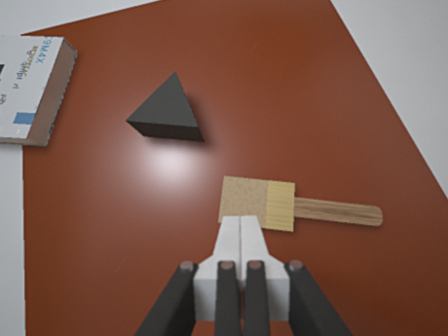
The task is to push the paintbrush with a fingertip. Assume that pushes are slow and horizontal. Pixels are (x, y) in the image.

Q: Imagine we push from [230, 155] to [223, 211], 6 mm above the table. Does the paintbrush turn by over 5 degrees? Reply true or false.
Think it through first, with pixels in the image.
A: In the image, it goes mostly down.
The center of mass is at [285, 206].
The push's line passes left of the center of mass.
Pushing down, left of the center of mass, turns it counterclockwise.
Answer: true
